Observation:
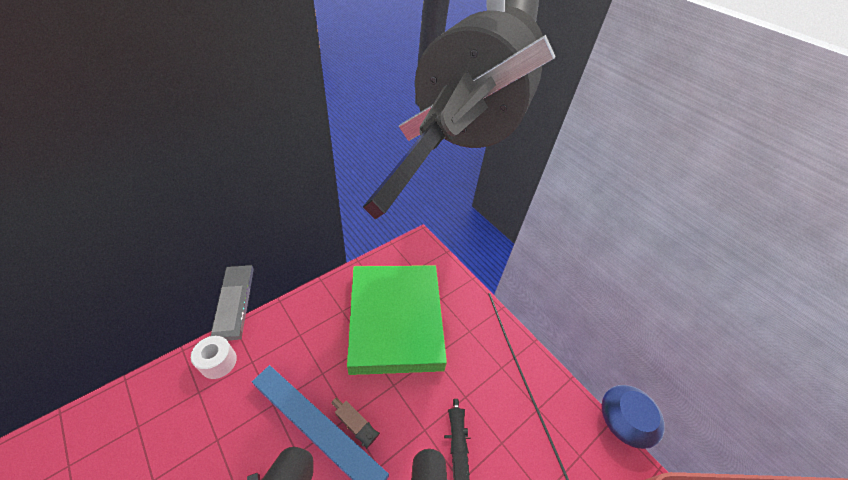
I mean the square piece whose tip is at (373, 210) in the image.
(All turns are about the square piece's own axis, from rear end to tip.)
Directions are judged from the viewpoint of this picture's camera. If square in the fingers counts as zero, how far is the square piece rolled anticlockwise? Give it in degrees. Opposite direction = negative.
8.5
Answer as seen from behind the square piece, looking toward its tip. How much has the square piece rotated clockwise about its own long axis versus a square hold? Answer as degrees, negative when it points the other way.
8.5
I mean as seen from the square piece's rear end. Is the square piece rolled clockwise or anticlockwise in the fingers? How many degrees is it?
Clockwise, 8.5 degrees
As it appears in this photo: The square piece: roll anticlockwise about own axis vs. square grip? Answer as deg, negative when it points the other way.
8.5
